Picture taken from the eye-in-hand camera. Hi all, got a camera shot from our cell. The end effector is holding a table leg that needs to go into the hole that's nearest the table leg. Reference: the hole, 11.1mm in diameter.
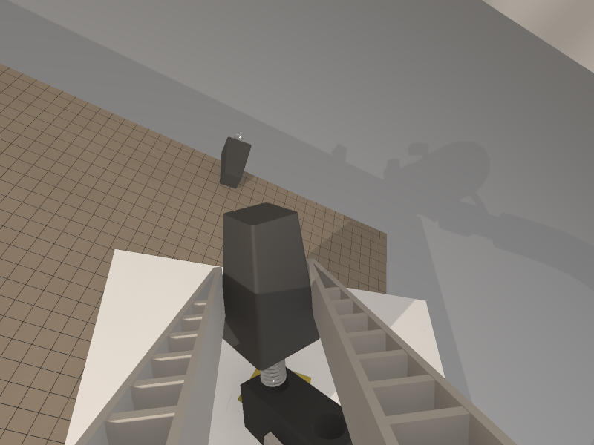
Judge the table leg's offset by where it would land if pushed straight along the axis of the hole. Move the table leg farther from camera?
No

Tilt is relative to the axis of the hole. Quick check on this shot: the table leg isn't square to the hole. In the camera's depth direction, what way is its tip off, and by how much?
Away from the camera, 5°
